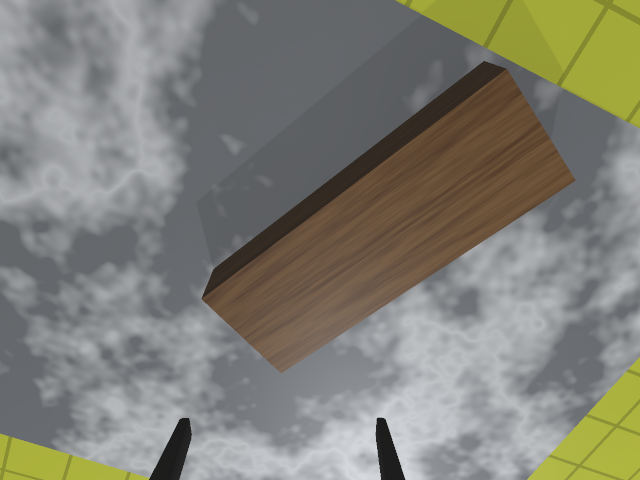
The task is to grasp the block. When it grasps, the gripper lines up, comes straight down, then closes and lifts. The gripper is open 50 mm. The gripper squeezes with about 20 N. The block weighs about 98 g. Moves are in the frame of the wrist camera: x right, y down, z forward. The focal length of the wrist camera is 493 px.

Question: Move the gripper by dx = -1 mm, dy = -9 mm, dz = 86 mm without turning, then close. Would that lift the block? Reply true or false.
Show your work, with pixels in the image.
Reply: Open fingertips: (239, 332) and (352, 332)
Their height above the table: 11 mm
Way in: clear.
The fingers overlap it by 14 mm from their tips.
They meet a corner or a slope.
That's too steep for friction to hold.
Answer: false

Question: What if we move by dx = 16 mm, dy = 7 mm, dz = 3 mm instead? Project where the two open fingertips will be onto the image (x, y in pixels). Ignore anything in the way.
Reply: (250, 445) and (431, 445)

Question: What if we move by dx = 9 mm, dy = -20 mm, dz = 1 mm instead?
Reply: (226, 350) and (409, 350)

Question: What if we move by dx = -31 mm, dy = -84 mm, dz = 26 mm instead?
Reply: (115, 133) and (270, 133)

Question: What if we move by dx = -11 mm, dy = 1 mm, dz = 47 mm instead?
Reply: (193, 382) and (330, 381)

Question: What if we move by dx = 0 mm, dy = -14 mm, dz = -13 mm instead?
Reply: (177, 390) and (382, 389)

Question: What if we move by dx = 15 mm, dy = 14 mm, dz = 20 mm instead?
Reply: (254, 447) and (415, 447)
